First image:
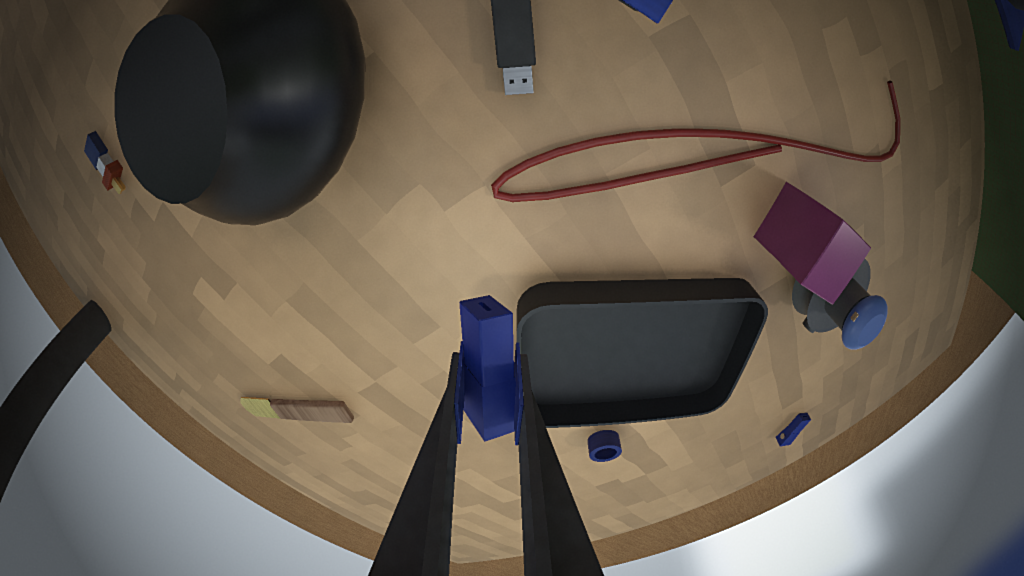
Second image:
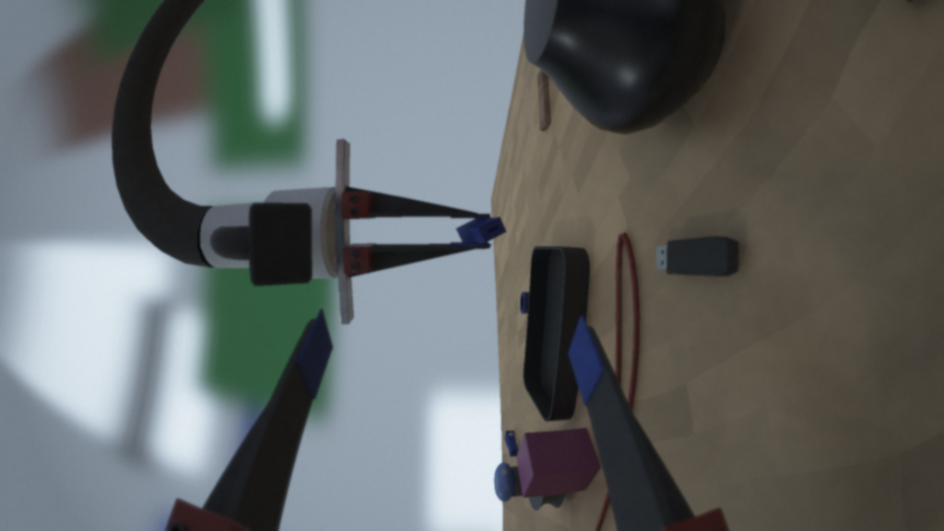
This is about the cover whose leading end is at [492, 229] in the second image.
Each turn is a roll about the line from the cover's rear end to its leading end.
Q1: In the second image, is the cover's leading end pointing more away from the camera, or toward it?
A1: toward
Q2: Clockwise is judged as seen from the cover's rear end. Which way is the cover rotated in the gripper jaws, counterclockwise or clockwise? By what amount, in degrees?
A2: 25° clockwise
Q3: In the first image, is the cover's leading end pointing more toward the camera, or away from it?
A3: toward
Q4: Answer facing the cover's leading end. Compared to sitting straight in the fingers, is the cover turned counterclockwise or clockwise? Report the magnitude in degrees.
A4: 25° counterclockwise
